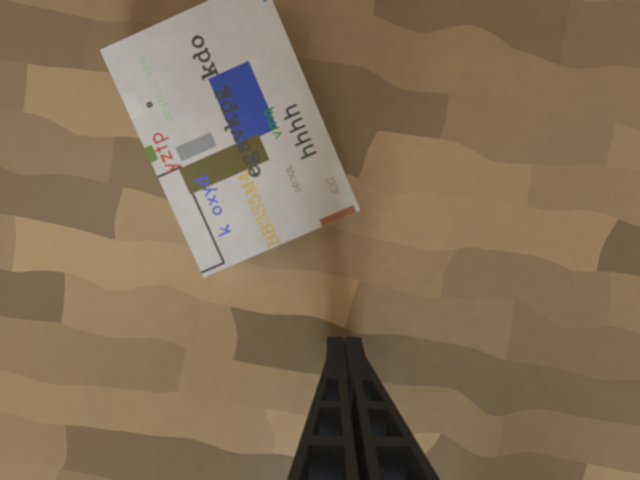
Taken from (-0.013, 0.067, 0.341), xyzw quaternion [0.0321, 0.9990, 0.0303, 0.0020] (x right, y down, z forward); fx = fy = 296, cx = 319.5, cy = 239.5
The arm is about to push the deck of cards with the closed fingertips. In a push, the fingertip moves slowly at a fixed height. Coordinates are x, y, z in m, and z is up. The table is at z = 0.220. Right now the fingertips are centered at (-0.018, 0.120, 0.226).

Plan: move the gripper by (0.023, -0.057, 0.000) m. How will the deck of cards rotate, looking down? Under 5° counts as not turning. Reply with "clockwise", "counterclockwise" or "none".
none

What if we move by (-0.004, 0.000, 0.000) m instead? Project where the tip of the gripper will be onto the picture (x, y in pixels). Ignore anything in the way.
(352, 354)

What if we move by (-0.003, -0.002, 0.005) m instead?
(351, 356)

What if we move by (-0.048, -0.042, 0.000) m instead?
(459, 241)

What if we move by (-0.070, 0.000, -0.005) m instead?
(512, 338)

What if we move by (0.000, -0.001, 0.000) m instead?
(343, 351)
